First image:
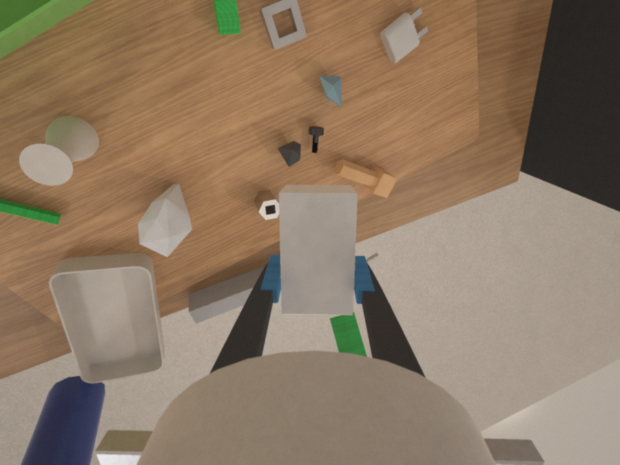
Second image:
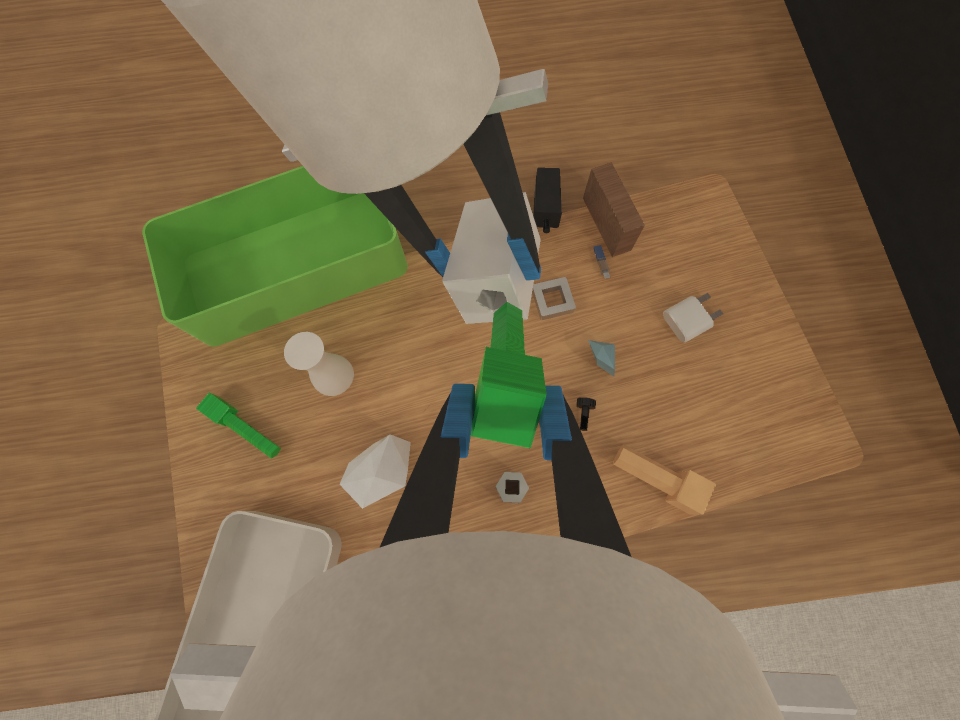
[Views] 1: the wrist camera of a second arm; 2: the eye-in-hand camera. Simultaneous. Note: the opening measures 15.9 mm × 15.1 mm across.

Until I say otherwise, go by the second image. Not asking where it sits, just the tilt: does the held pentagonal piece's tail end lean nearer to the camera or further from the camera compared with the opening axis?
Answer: nearer
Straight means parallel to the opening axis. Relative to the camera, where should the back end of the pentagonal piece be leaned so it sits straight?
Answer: Away from the camera
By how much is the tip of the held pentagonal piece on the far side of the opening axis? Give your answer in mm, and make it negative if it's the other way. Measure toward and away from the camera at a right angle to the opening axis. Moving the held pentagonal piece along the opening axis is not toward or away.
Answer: -2.4
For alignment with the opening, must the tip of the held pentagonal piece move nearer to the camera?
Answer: no
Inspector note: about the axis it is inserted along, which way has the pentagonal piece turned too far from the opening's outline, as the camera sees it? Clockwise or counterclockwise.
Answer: clockwise
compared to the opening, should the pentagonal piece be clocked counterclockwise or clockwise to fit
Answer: counterclockwise
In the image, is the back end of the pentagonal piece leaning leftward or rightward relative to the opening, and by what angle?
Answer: Rightward, 2.6°
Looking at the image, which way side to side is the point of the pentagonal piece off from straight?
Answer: Left
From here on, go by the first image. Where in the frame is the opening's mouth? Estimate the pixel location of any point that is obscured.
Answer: [324, 300]
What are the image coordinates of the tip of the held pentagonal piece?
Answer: [341, 315]
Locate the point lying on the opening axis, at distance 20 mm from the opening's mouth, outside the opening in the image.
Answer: [324, 334]
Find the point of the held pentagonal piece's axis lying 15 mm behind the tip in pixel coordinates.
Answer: [349, 343]
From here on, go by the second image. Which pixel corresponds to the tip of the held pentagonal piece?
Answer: [508, 315]
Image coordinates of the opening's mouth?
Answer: [492, 300]
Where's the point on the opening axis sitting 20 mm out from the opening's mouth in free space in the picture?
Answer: [485, 333]
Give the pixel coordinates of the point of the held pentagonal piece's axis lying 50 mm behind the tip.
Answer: [507, 359]
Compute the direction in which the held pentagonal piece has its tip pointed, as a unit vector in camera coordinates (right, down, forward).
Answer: [0.06, -0.41, 0.91]
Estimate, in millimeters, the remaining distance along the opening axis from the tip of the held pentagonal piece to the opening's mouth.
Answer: 9.2 mm
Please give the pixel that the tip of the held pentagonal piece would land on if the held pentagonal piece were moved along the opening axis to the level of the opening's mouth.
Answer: [511, 301]
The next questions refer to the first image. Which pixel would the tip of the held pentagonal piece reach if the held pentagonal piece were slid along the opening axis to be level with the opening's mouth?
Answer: [341, 299]
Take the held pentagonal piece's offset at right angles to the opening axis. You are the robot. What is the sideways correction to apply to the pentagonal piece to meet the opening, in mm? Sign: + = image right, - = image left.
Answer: -9.0 mm
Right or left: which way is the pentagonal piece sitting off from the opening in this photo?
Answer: right
